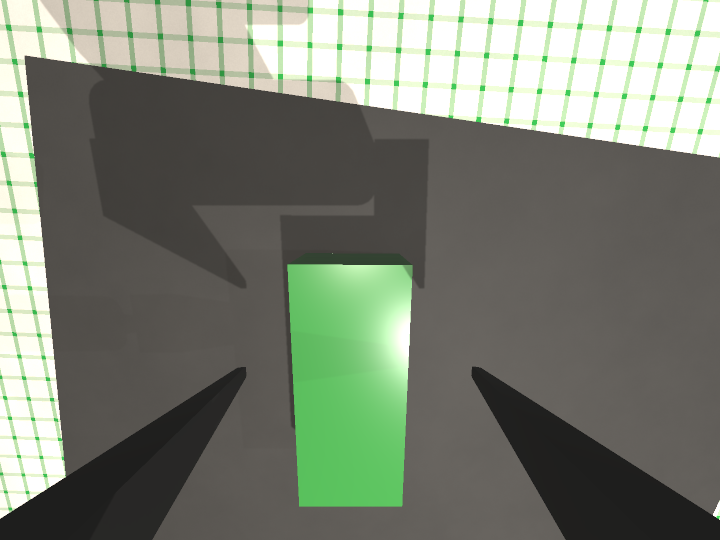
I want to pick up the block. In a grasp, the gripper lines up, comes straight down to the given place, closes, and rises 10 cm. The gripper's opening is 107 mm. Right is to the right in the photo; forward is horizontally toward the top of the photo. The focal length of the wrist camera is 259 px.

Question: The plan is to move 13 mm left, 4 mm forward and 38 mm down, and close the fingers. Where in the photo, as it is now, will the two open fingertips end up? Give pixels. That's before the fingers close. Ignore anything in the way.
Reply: (250, 329) and (423, 329)

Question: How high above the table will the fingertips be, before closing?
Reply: 19 mm

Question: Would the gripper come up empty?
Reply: No.
